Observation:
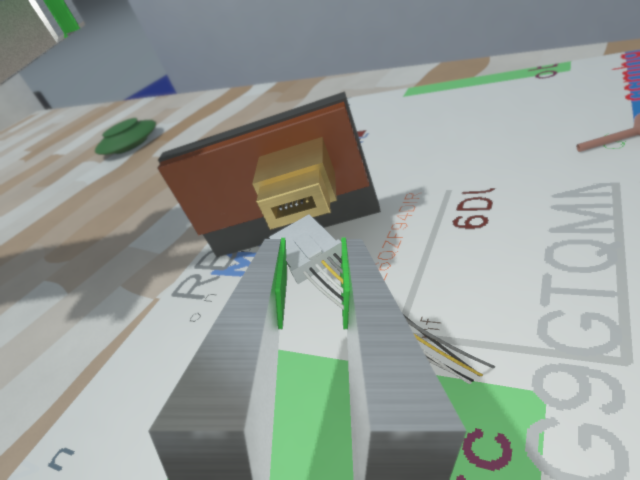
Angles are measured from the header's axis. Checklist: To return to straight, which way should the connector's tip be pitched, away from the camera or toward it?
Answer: The tip should be pitched 13° toward the camera.
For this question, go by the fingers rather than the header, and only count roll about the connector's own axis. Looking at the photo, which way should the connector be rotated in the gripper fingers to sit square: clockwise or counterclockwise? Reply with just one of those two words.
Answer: clockwise
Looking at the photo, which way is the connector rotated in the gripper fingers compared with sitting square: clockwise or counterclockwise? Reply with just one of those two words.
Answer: counterclockwise
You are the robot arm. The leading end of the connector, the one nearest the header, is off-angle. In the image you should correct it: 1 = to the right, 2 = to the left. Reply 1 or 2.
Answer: 1
